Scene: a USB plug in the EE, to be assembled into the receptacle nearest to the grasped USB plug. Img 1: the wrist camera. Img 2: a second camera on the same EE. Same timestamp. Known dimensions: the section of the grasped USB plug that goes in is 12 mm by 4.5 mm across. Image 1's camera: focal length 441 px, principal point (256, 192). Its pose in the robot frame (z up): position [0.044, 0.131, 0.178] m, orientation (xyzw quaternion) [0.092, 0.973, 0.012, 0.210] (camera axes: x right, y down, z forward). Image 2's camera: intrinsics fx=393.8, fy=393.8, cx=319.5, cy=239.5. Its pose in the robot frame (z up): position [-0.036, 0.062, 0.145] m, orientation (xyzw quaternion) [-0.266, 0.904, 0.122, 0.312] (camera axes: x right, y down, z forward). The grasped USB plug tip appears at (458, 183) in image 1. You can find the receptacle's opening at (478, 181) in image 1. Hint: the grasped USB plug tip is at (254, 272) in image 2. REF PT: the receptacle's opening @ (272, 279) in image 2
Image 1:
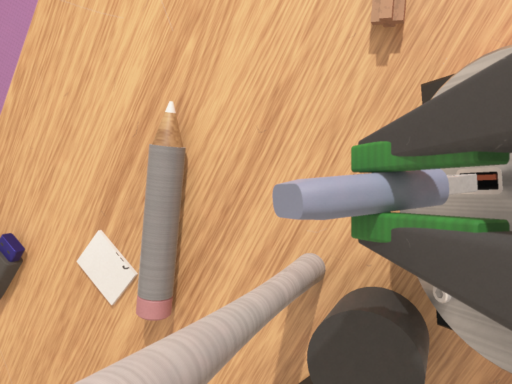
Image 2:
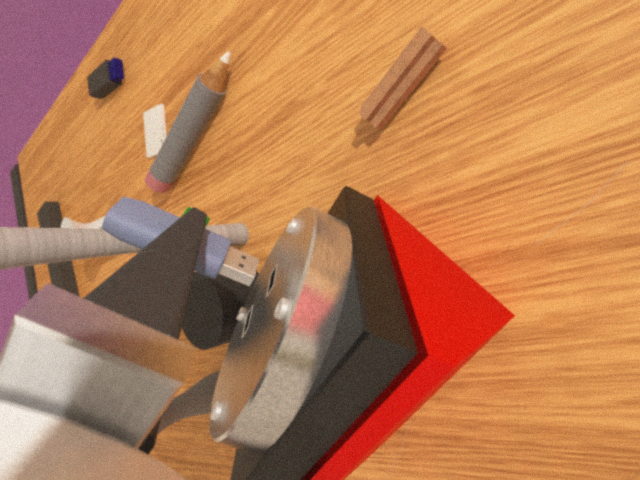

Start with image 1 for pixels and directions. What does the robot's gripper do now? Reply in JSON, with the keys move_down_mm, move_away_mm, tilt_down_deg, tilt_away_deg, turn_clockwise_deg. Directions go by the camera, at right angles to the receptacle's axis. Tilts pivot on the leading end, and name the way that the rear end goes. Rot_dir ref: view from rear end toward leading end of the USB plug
{"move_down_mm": 0.0, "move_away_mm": 0.0, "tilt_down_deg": 0, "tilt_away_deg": 0, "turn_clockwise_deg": 0}
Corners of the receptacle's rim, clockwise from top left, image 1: (459, 173), (497, 171), (498, 189), (460, 190)
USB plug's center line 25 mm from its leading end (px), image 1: (381, 191)
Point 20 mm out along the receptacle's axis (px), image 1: (419, 187)
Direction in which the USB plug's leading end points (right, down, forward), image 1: [0.92, -0.09, 0.37]
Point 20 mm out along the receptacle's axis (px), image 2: (220, 257)
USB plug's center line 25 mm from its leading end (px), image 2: (188, 244)
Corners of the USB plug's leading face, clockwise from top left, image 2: (259, 258), (254, 277), (249, 286), (254, 267)
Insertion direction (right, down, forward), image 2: [0.88, 0.41, 0.24]
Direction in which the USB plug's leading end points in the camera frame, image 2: [0.88, 0.41, 0.24]
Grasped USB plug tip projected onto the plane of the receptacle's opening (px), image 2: (272, 279)
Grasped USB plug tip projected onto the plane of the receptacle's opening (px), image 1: (478, 181)
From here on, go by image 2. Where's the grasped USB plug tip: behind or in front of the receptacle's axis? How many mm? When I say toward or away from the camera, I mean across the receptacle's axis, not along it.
0.0 mm
